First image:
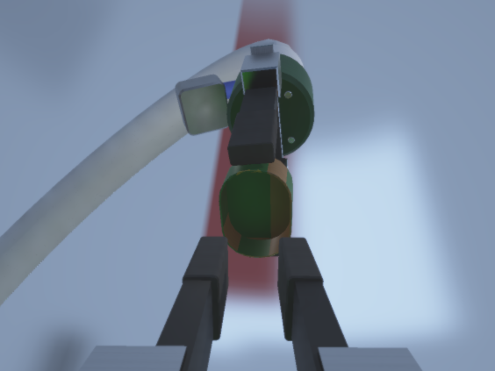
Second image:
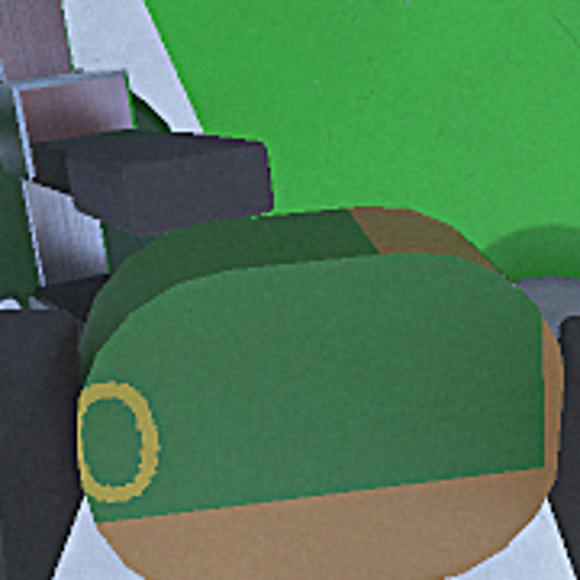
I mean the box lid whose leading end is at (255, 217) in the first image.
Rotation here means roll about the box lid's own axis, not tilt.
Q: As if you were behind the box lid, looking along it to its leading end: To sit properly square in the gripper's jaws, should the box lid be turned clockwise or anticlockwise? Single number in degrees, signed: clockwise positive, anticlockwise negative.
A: +4.4
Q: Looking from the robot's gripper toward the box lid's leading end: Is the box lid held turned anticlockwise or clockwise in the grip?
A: anticlockwise
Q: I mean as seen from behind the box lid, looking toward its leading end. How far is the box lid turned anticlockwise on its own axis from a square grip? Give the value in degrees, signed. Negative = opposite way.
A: +4.4
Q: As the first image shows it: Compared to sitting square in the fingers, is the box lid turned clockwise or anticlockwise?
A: clockwise
